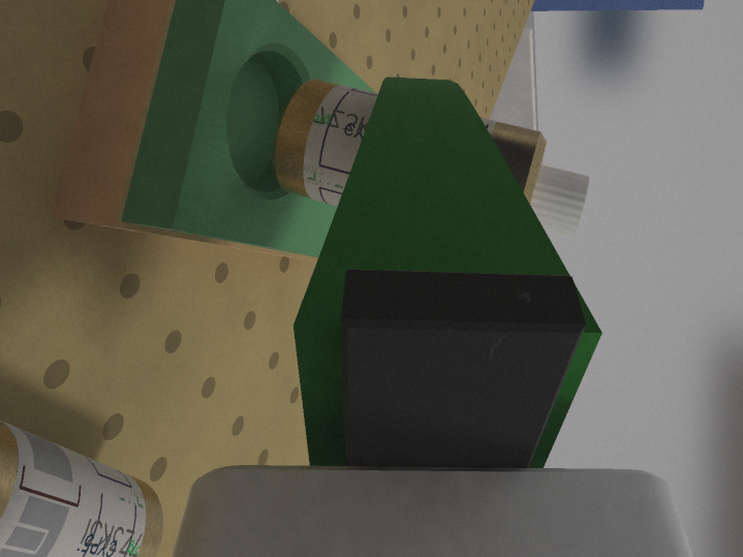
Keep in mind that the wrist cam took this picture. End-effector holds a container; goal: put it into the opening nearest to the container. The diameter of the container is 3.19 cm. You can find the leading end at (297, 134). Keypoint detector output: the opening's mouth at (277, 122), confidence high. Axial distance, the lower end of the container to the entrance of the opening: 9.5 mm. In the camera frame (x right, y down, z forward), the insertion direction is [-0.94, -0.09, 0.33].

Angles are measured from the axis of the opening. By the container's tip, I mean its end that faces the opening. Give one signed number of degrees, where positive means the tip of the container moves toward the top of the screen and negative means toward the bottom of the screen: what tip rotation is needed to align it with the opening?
-10
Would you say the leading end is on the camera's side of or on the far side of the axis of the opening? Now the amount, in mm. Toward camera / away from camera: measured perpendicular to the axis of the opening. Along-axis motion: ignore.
camera's side, 4.1 mm
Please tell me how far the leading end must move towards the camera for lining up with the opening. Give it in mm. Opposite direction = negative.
-4.1
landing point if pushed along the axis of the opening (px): (268, 132)
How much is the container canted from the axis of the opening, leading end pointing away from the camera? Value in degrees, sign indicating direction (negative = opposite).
-7
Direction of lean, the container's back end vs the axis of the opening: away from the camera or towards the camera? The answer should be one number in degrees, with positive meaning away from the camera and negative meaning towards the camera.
7
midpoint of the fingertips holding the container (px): (412, 148)
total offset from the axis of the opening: 5.1 mm
